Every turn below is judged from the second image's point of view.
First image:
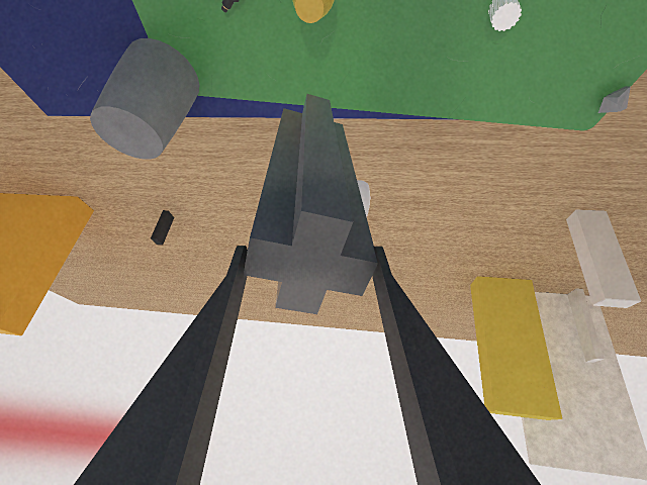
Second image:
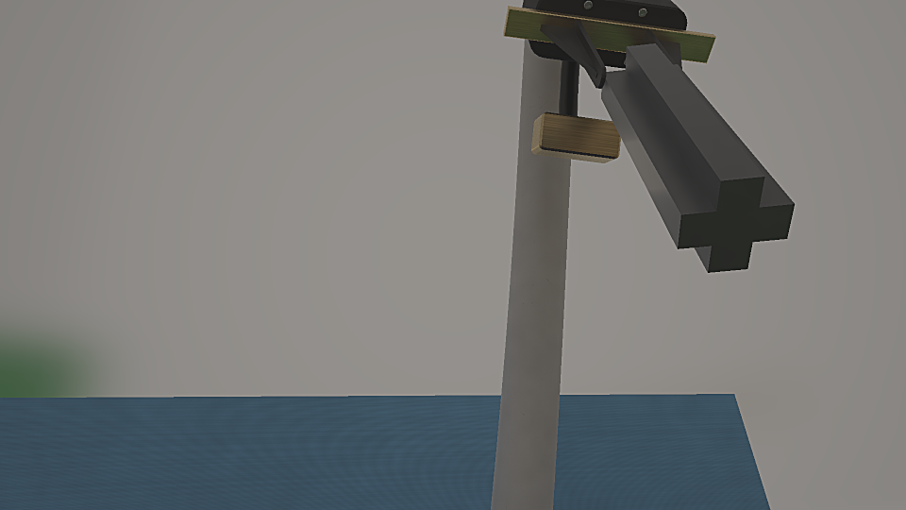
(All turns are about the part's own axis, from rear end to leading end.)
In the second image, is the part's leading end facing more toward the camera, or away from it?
Toward
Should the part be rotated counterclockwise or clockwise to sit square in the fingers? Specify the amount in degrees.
14° clockwise
